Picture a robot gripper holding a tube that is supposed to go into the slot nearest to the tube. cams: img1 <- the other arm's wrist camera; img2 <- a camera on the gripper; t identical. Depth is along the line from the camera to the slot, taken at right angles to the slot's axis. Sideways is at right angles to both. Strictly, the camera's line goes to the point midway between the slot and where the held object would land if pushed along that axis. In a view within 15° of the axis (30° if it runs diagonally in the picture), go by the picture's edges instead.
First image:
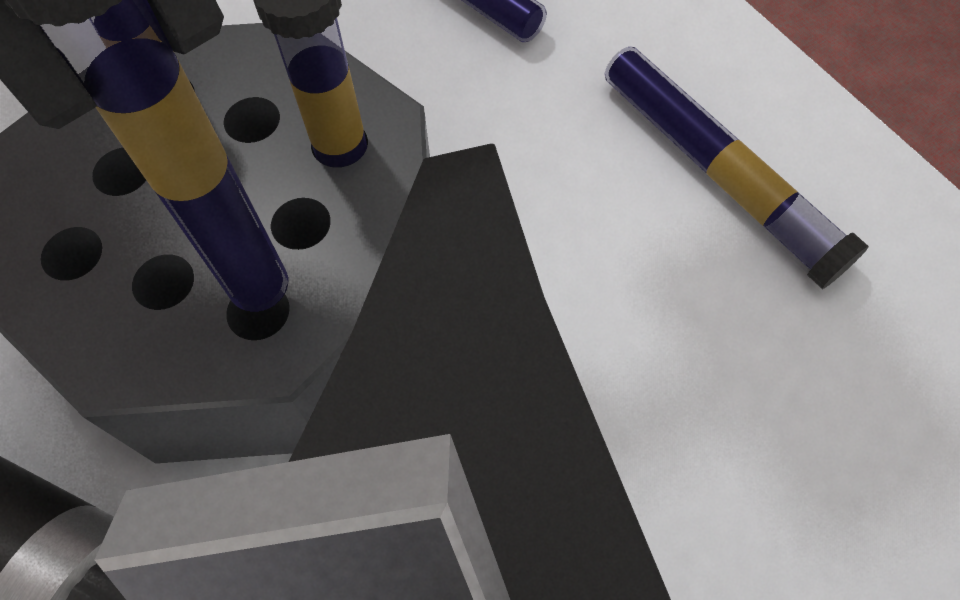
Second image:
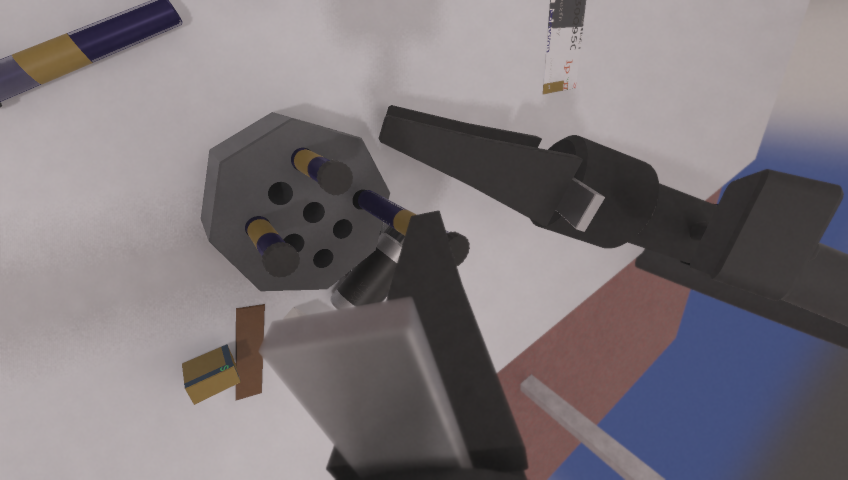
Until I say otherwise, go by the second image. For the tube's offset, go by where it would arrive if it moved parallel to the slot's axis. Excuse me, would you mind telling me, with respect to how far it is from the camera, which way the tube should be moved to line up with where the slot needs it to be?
Farther from the camera
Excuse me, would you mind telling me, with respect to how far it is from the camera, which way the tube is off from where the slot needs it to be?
Too near the camera
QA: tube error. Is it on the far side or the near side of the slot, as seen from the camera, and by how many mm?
Near side, 2 mm
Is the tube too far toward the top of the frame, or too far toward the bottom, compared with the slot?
Too far toward the top
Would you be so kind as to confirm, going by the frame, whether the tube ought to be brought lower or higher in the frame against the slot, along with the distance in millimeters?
Lower, 2 mm
